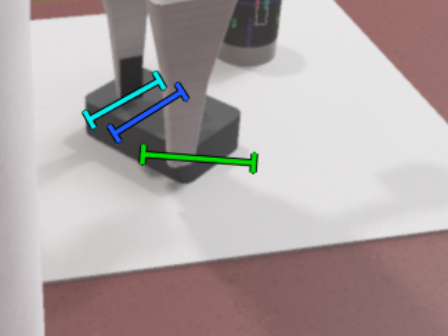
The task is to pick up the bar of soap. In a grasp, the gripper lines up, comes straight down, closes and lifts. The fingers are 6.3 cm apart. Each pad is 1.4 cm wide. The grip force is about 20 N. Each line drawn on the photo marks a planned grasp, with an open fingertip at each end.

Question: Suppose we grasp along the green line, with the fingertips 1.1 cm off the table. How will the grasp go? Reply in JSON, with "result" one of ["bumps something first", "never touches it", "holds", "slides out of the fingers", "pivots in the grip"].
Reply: {"result": "bumps something first"}
